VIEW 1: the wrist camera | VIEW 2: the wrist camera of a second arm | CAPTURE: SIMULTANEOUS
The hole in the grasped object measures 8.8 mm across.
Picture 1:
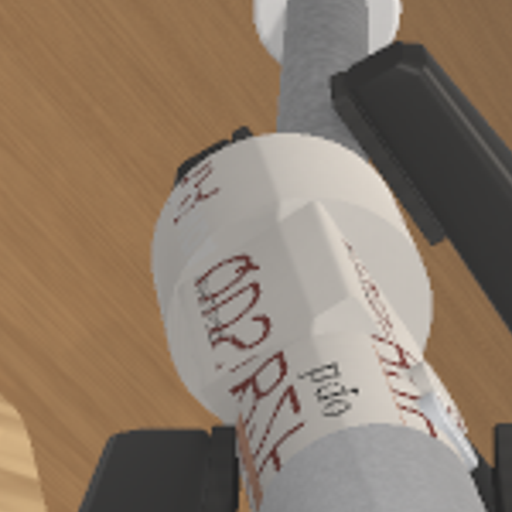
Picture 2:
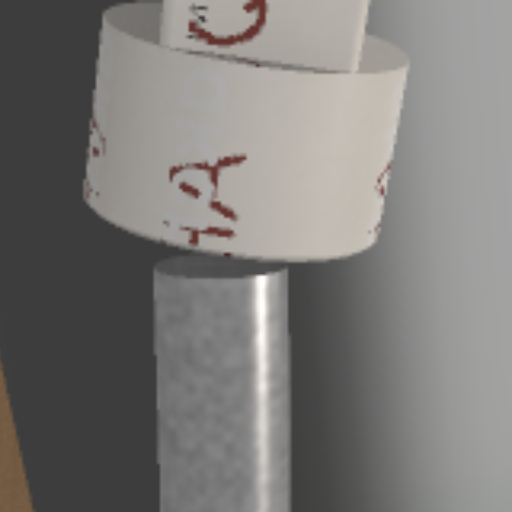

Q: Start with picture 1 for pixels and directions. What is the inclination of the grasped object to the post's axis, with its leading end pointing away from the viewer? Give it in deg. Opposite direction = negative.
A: 1
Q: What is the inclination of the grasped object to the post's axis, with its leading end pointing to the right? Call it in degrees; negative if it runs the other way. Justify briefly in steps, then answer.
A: Leading end at [277, 250]
30 mm back along its center line: [348, 464]
If it were straight, that would be at [261, 468]
The difference has a component of 86.9 px to the right
At about 16.01 px/mm, that's 86.9 / 16.01 = 5.4 mm
Its back end leans asin(5.4 / 30) = 10° that way, so its leading end points to the left
Answer: -10
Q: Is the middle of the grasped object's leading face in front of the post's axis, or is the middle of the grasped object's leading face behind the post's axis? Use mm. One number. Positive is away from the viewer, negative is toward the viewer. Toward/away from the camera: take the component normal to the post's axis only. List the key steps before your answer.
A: Picture 1: leading end at [277, 250], post at [315, 311]
Picture 2: leading end at [230, 216], post at [221, 265]
Let g be the gap along the axis, d the offset away from picture 1's camera, and s the offset to the right in picture 1
s ≈ -3.1 mm
In picture 1 it looks -4.3 mm out along the axis: 0.47 g + 0.88 d + 0.02 s = -4.3
In picture 2 it looks 3.0 mm out along the axis: 0.98 g - 0.15 d - 0.1 s = 3.0
Solving: g = 1.9 mm, d = -5.8 mm
Answer: -5.8
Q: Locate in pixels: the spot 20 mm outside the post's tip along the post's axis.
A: [310, 450]
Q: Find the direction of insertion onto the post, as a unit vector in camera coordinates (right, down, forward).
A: [0.03, -0.58, 0.81]
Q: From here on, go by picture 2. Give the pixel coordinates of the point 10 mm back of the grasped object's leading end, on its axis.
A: [254, 53]
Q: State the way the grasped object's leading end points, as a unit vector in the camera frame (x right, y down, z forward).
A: [-0.13, 0.86, 0.50]
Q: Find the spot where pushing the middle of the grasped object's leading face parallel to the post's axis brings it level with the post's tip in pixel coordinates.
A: [231, 245]
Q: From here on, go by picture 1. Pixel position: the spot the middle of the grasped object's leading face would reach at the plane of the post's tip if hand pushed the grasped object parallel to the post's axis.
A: [277, 239]
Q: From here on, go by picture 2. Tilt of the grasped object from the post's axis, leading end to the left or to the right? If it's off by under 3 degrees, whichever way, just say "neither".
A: left
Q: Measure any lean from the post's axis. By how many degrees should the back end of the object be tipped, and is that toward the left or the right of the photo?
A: 9°, toward the left.
